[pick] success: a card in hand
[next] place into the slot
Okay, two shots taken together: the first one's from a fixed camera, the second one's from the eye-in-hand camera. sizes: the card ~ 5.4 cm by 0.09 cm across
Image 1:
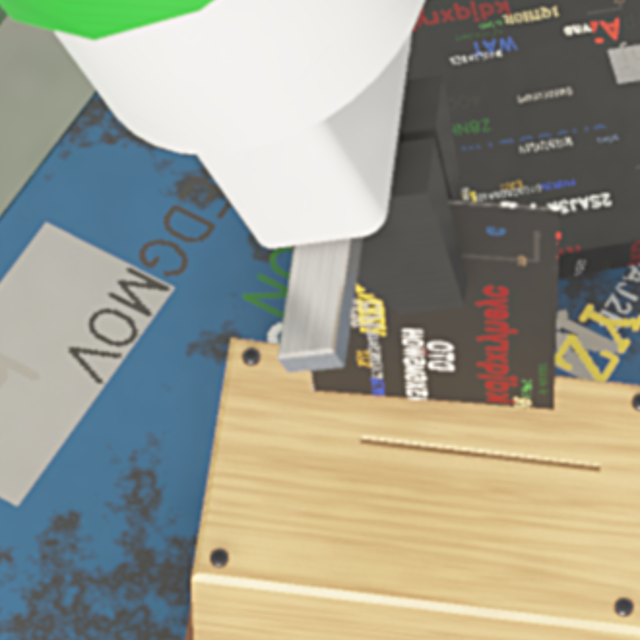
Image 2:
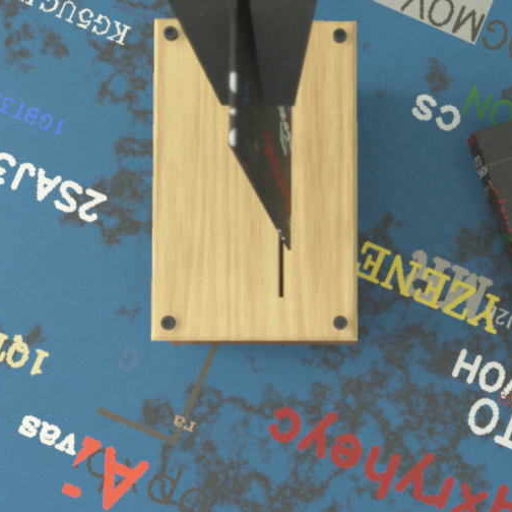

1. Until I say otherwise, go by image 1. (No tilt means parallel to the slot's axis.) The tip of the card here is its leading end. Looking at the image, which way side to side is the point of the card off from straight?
Right
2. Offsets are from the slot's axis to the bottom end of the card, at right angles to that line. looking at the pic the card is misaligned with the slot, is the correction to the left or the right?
to the right
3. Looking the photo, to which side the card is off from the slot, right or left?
Left
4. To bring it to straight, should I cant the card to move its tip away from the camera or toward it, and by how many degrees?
Tip toward the camera, 4°
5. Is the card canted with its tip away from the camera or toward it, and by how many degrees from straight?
Tip away from the camera, 4°
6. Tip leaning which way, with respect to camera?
Away from the camera.
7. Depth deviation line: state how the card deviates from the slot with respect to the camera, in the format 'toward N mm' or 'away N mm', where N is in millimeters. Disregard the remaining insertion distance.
away 3.0 mm
